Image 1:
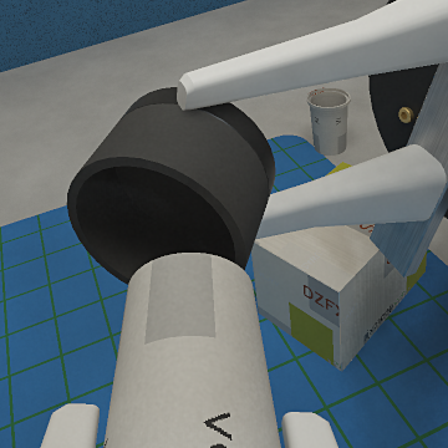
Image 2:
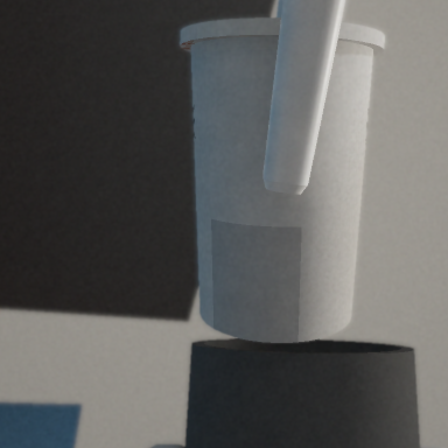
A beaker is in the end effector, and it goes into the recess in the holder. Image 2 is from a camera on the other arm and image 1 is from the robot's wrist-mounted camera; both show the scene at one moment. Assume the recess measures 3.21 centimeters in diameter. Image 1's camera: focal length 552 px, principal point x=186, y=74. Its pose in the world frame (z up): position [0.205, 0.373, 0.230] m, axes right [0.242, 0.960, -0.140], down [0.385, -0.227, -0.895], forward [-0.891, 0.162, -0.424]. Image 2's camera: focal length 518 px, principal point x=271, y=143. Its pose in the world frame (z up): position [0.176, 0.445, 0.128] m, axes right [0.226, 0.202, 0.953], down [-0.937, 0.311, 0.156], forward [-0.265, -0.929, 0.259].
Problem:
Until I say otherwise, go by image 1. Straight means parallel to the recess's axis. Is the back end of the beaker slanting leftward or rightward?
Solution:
It slants rightward.

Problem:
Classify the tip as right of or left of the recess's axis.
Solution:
Right

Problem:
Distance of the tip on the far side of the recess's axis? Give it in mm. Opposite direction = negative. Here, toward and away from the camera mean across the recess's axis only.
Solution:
3

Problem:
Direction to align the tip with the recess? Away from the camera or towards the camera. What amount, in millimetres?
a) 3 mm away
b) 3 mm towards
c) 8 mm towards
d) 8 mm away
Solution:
b

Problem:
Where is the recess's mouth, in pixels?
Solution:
x=152, y=234

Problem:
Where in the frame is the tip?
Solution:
x=190, y=293

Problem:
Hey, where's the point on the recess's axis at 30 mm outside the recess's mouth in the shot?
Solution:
x=69, y=386

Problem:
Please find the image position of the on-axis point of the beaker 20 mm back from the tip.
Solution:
x=191, y=412

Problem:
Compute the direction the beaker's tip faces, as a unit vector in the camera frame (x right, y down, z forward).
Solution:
[0.00, -0.56, 0.83]

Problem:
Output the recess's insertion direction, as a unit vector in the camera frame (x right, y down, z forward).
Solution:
[0.35, -0.49, 0.80]

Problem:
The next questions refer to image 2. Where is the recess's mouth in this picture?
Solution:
x=301, y=344

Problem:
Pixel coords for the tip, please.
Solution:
x=275, y=310

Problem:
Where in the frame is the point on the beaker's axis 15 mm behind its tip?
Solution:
x=278, y=210

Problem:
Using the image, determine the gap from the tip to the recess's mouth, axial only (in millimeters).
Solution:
5 mm

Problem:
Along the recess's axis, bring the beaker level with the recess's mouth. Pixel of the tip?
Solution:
x=274, y=348

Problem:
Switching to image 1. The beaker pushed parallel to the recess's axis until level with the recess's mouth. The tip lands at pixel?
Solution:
x=200, y=270
